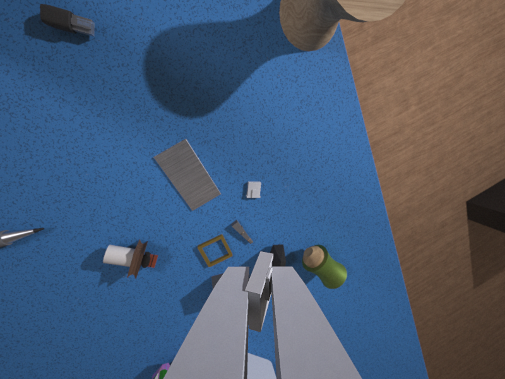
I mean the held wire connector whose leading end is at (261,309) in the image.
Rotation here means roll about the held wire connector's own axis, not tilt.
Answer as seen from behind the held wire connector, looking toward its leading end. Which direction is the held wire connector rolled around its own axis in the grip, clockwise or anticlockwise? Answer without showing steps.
clockwise
